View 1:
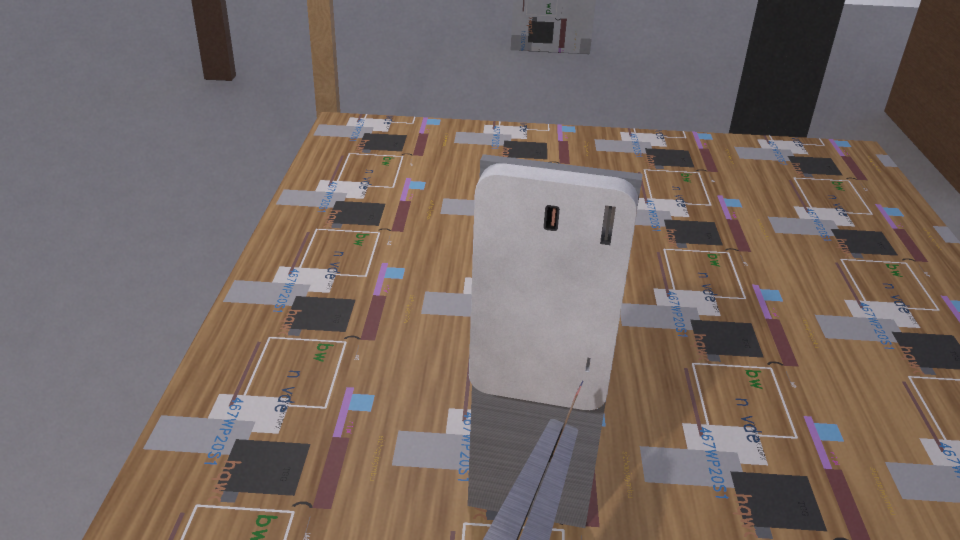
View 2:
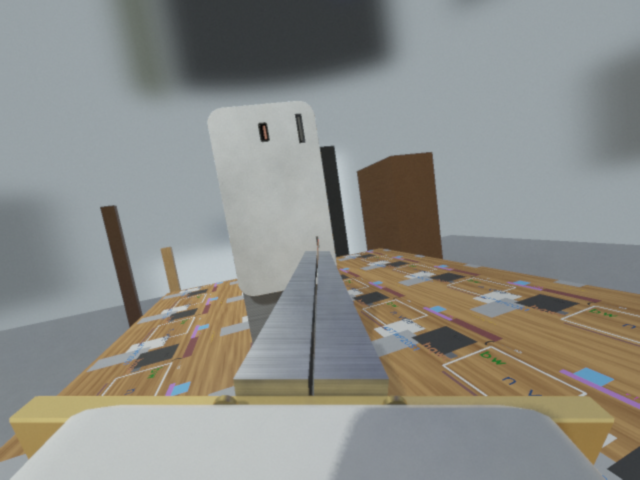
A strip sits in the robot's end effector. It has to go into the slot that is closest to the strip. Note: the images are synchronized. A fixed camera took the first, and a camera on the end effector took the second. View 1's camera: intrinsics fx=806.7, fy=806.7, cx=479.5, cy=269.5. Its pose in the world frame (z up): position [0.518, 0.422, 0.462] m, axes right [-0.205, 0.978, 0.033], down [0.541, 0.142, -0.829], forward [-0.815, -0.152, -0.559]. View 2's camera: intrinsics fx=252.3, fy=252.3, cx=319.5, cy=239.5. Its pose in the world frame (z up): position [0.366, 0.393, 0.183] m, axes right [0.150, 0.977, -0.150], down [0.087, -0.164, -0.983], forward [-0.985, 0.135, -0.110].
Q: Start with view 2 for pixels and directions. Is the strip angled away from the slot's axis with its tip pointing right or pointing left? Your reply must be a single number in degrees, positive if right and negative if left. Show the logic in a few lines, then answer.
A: Tip at [318, 243]
50 mm back along its center line: [317, 270]
If it were straight, that would be at [330, 251]
The difference has a component of 12.9 px left
At about 1.73 px/mm, that's 12.9 / 1.73 = 7.5 mm
Its back end leans asin(7.5 / 50) = 9° that way, so its tip points right
Answer: 9
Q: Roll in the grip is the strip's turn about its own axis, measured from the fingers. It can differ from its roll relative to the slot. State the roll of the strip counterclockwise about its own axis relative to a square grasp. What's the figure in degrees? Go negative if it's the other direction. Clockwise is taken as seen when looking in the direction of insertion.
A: -6
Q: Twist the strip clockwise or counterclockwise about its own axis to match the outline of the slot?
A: counterclockwise
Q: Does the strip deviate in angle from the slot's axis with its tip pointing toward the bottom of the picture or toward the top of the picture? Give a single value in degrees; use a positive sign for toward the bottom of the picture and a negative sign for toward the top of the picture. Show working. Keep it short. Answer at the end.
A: Tip at [318, 243]
50 mm back along its center line: [317, 270]
If it were straight, that would be at [330, 251]
The difference has a component of 18.5 px toward the bottom of the picture
At about 1.73 px/mm, that's 18.5 / 1.73 = 10.7 mm
Its back end leans asin(10.7 / 50) = 12° that way, so its tip points toward the top of the picture
Answer: -12
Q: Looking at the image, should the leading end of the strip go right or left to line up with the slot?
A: right
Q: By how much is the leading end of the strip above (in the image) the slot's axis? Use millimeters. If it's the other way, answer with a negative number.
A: 1.6
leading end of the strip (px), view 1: [580, 385]
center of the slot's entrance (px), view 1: [588, 364]
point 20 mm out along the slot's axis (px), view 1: [584, 387]
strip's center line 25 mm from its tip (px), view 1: [566, 419]
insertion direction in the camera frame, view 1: [0.21, -0.54, 0.82]
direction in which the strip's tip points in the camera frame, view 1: [0.38, -0.65, 0.65]
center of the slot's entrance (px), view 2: [317, 242]
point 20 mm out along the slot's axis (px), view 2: [321, 244]
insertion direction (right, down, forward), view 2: [-0.15, -0.09, 0.98]
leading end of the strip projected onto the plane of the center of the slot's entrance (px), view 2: [314, 240]
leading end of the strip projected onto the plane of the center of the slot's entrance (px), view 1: [584, 361]
